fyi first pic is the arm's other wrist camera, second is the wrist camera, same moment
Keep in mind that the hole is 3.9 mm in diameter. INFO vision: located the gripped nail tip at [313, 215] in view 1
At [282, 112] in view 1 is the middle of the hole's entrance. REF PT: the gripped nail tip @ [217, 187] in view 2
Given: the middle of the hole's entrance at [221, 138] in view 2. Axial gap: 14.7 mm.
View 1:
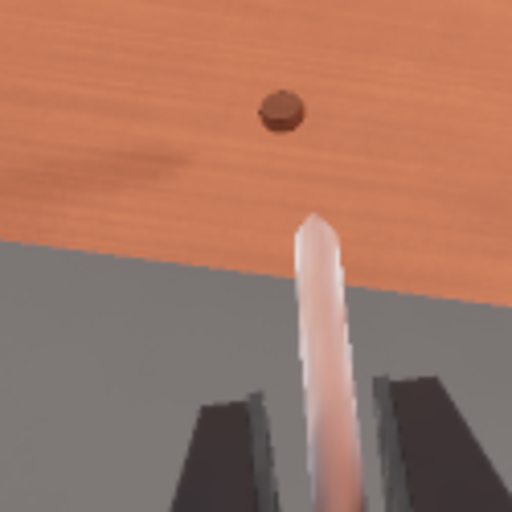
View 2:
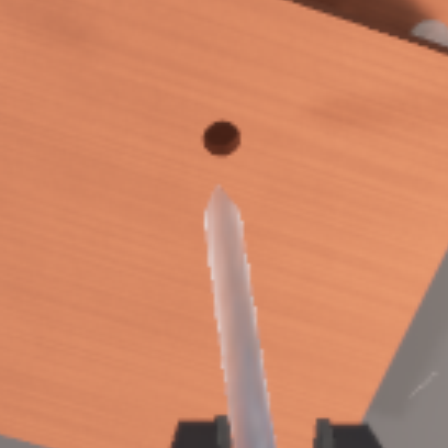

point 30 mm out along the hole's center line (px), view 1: [307, 298]
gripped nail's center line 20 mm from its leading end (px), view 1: [323, 328]
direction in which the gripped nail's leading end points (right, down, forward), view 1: [0.02, -0.54, 0.84]
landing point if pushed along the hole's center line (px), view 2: [209, 121]
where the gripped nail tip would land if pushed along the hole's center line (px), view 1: [301, 129]
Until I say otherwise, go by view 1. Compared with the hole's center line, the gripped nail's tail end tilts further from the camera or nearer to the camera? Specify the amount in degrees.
5 deg nearer
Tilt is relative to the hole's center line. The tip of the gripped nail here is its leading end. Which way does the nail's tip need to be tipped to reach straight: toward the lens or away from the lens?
Toward the lens, by 5°.
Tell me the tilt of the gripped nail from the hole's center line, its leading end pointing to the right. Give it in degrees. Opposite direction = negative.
1
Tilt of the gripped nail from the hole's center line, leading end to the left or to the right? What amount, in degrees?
1 deg right
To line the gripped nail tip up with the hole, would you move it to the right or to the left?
left
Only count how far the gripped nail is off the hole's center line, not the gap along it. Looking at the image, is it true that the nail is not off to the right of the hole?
No
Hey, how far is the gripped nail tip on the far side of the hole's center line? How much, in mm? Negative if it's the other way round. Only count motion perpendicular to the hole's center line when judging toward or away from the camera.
2
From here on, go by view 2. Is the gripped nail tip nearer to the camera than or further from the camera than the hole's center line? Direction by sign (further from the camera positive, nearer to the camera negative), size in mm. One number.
-2
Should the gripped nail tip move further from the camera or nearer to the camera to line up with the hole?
further
